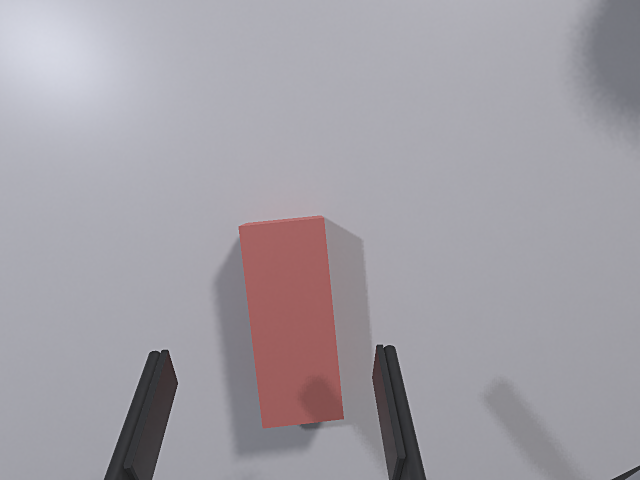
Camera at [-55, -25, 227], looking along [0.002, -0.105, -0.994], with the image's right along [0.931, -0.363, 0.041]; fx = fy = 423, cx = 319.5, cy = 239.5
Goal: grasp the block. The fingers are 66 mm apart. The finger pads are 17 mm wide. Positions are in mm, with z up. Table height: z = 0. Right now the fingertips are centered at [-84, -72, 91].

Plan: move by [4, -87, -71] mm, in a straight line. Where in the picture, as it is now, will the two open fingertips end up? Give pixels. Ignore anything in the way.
[290, 460] and [417, 455]

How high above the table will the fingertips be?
20 mm

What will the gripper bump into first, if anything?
Nothing
